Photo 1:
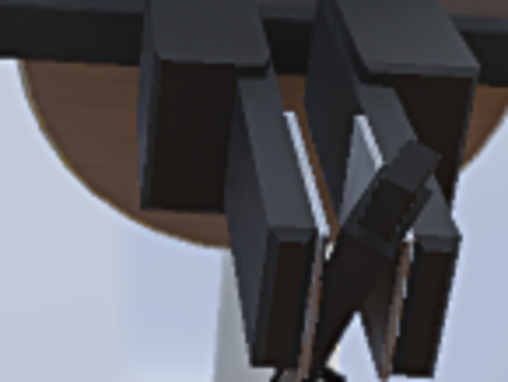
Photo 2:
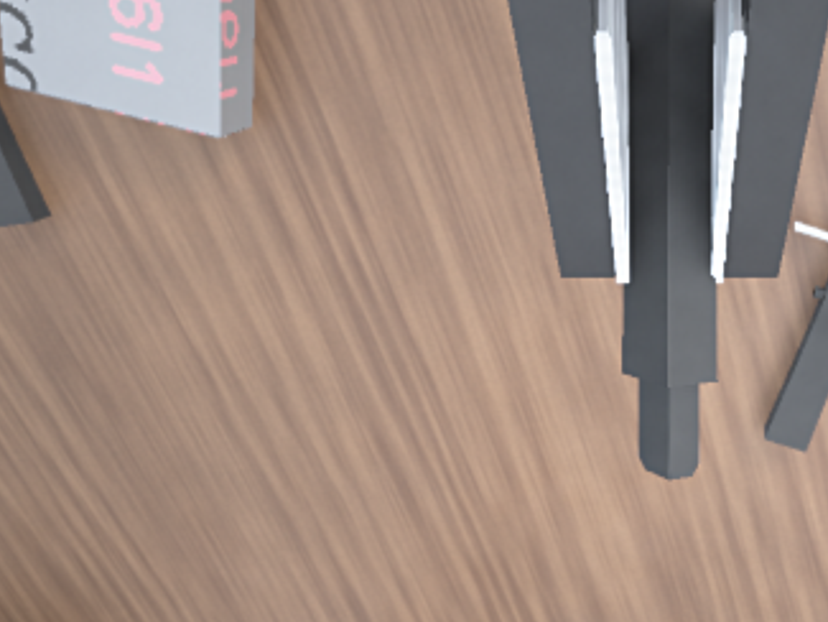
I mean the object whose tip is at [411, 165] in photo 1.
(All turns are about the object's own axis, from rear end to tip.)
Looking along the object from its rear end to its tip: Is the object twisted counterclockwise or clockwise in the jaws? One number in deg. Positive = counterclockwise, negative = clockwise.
31
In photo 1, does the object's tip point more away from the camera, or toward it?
Toward
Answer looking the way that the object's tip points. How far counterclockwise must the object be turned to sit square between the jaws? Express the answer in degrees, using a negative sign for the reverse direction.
-31
